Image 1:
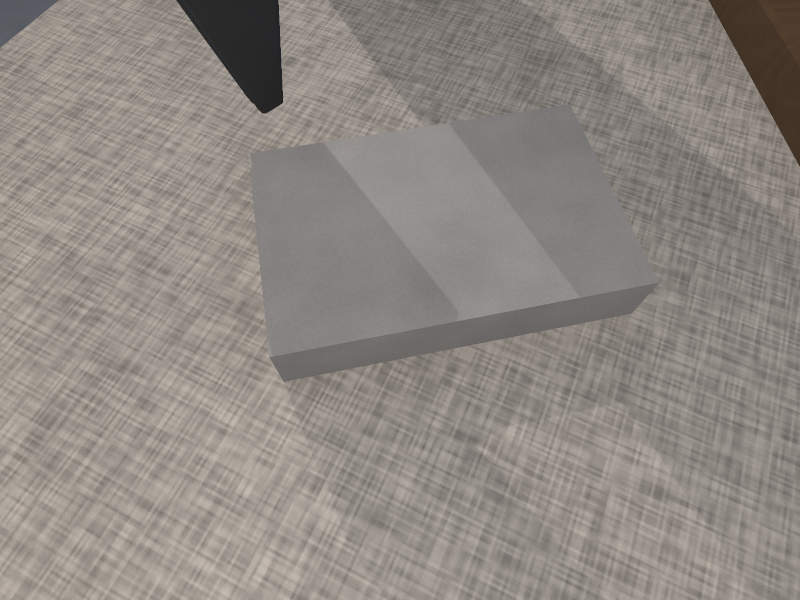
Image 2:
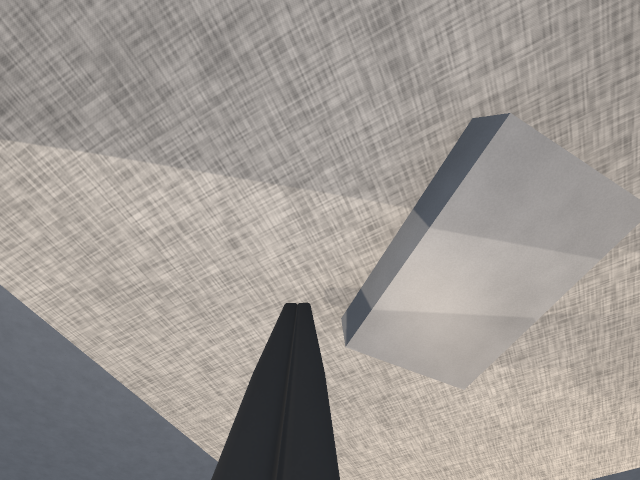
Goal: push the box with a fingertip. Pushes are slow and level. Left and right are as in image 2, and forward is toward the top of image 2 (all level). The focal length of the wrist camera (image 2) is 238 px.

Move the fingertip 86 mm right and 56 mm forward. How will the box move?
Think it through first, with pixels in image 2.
The push goes from (297, 308) to (490, 202).
In image 2, it goes mostly right.
The center of mass is at (467, 274). Projected to the push's height, it's at (474, 279).
The push's line passes above the center of mass.
Pushing right, above the center of mass, turns it clockwise.
Answer: It slides, and turns clockwise by about 20° (seen from above).

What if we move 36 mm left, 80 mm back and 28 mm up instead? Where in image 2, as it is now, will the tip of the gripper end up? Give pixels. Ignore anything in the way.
(233, 463)

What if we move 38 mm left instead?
(225, 309)

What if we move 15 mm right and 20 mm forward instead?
(326, 275)
